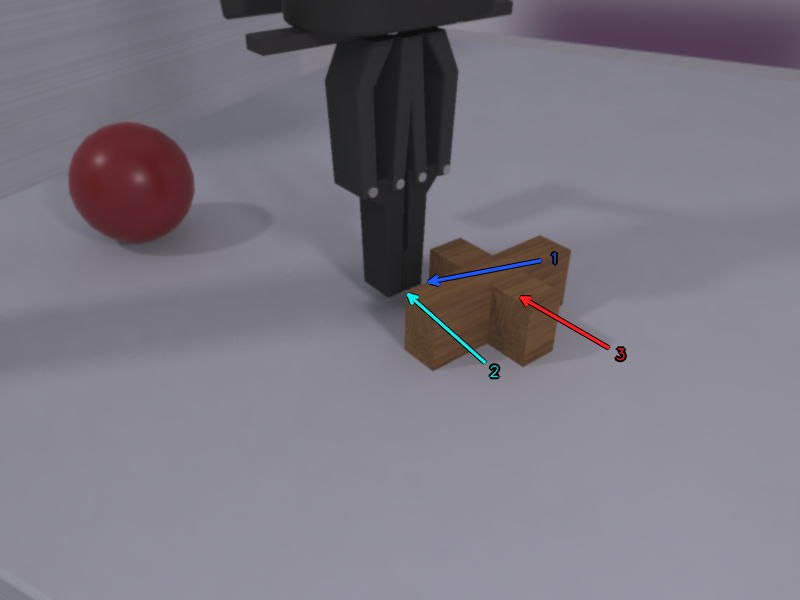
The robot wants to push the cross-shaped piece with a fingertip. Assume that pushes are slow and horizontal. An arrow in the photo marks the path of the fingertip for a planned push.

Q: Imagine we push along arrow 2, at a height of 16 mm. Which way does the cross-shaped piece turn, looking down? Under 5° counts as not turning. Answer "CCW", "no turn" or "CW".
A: CW

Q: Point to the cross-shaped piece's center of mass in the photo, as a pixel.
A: [489, 298]
